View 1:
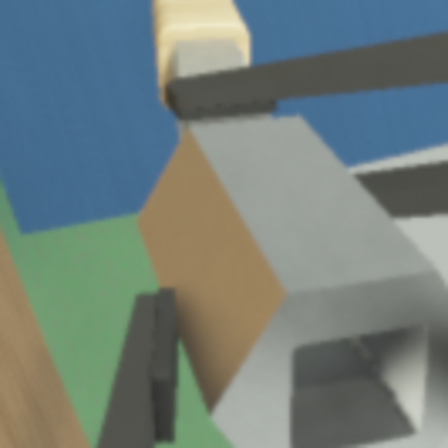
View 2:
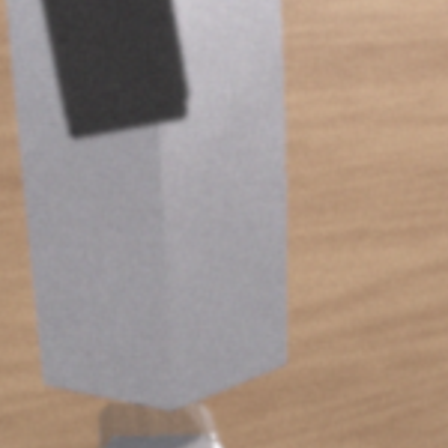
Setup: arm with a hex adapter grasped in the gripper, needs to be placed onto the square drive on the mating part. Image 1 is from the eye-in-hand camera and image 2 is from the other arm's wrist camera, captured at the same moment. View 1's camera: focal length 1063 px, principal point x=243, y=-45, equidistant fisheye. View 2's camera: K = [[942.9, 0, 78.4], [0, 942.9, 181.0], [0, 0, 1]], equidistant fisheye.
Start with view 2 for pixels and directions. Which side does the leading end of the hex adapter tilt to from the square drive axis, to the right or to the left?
Right
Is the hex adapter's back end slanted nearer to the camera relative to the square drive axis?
Yes
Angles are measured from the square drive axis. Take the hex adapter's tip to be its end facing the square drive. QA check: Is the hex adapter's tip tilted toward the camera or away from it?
The tip is tilted 9° away from the camera.
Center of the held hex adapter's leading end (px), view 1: x=244, y=208
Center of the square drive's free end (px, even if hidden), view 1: x=237, y=187
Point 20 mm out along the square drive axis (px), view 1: x=253, y=244
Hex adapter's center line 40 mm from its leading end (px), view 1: x=350, y=380
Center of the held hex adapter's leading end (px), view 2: x=160, y=347
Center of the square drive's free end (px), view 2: x=158, y=418
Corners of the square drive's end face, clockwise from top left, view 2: x=108, y=401, x=200, y=400, x=213, y=435, x=111, y=437
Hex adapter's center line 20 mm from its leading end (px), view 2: x=150, y=164
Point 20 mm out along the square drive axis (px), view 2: x=162, y=236
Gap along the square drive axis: 8.1 mm
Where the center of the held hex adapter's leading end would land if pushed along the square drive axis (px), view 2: x=158, y=418
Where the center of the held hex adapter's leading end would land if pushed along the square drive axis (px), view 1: x=238, y=187
